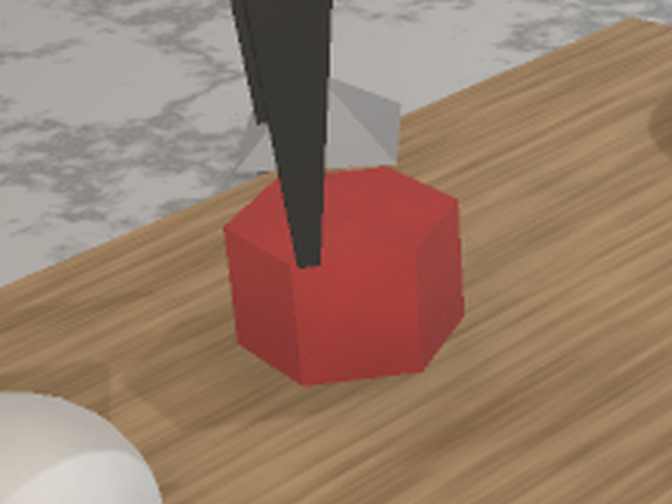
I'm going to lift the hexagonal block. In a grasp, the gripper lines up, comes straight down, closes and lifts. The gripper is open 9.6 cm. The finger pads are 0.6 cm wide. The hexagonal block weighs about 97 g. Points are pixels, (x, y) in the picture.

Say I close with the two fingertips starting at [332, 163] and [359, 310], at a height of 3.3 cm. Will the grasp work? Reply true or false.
true
